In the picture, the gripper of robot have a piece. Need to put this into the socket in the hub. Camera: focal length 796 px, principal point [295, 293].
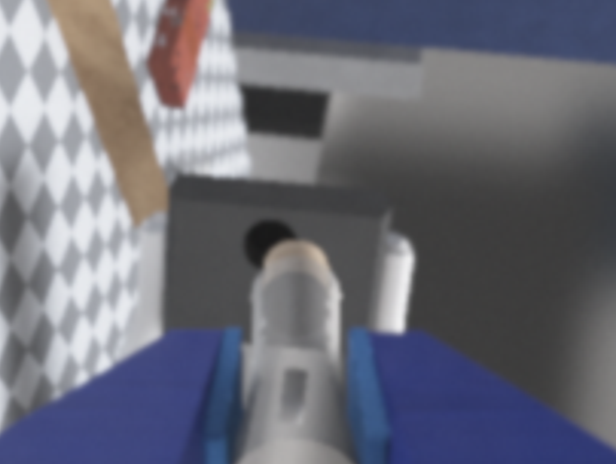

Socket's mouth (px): [270, 245]
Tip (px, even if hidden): [295, 269]
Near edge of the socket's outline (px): [271, 219]
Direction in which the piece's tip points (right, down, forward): [0.00, -0.36, 0.93]
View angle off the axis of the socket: 17.7°
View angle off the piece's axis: 19.3°
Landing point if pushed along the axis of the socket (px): [295, 226]
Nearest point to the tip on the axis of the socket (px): [265, 292]
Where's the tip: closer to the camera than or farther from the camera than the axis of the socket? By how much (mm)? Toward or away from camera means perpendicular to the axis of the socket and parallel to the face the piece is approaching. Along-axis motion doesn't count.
Closer, 4.6 mm
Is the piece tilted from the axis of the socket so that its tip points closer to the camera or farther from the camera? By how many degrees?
0.0°
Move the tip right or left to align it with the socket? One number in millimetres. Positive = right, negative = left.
-5.1
